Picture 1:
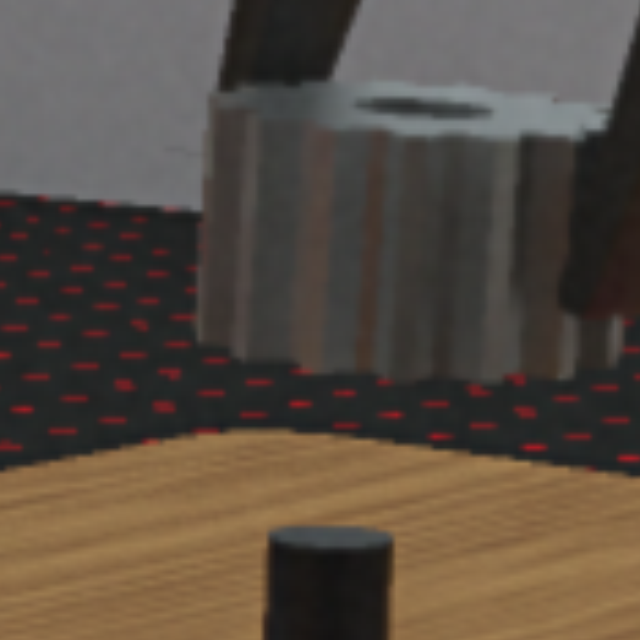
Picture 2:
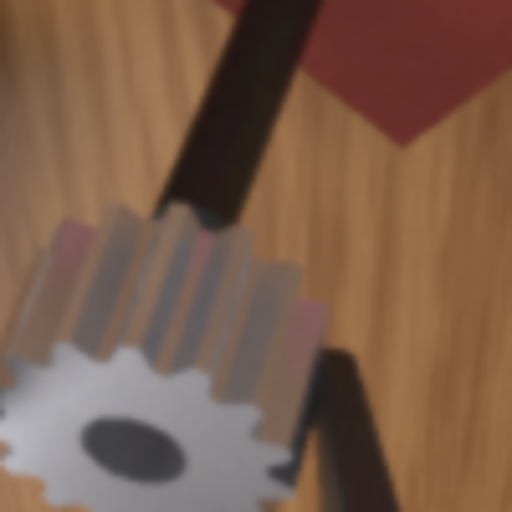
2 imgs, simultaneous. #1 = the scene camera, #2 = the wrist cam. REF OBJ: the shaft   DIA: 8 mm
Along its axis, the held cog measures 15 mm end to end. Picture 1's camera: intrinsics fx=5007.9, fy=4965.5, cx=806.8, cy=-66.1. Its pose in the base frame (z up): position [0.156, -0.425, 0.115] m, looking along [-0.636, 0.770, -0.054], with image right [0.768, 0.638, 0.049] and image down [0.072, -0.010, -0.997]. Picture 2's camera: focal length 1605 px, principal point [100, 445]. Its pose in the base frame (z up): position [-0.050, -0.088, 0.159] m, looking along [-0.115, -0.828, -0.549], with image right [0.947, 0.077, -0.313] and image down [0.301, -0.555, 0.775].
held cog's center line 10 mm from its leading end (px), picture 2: [149, 402]
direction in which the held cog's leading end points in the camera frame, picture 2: [0.28, -0.79, 0.54]
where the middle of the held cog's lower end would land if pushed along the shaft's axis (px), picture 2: [218, 213]
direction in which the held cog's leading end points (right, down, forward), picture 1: [-0.07, 0.99, 0.09]
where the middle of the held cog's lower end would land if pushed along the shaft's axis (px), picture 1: [399, 535]
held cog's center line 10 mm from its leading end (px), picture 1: [418, 188]
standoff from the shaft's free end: 12.4 mm
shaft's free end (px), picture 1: [330, 535]
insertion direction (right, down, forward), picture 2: [0.31, -0.78, 0.55]
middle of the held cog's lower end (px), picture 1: [408, 343]

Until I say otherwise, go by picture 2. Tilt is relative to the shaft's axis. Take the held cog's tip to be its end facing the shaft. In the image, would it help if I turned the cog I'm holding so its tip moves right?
Yes

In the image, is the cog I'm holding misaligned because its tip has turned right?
No
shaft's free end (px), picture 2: [189, 234]
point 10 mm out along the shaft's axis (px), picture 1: [337, 380]

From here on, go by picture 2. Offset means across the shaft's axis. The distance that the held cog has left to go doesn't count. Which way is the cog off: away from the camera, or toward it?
toward

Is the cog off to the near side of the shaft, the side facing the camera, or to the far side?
near
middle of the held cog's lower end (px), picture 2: [179, 312]
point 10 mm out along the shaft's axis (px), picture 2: [157, 312]

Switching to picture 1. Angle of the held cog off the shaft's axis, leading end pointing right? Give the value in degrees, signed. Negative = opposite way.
-1.0
